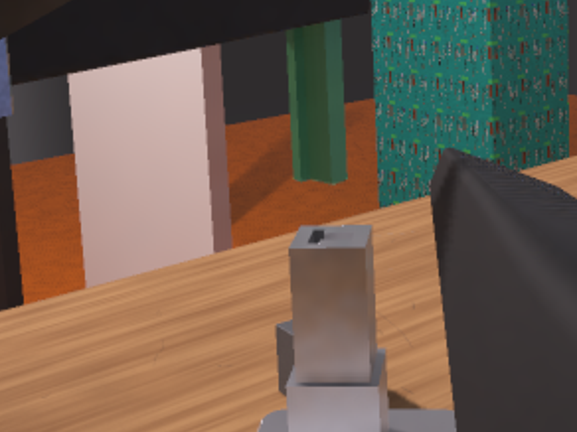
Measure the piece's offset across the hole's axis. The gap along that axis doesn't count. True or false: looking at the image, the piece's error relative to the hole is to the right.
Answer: False
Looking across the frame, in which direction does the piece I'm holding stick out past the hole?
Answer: To the left.
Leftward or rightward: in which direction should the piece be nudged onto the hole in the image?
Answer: Rightward
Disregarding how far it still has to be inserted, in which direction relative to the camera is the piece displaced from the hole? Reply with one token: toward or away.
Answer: toward
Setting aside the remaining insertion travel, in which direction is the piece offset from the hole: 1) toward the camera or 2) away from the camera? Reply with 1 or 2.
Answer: 1
